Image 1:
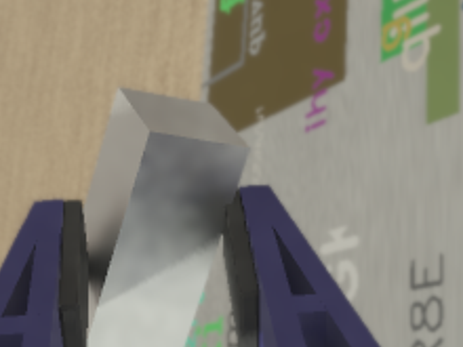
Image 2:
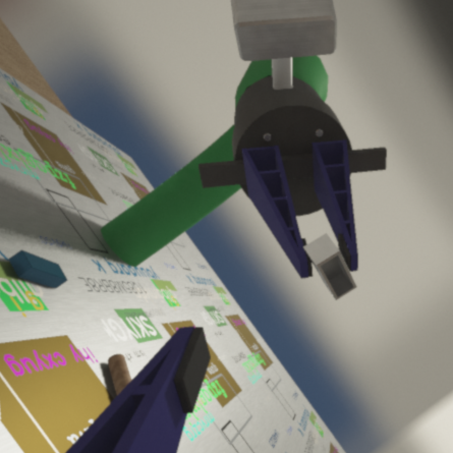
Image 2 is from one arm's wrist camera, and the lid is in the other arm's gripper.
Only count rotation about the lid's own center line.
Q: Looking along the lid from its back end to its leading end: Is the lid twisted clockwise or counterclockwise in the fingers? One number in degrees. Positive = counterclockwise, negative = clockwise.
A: -20

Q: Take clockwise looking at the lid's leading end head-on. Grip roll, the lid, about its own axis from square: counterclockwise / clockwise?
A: counterclockwise
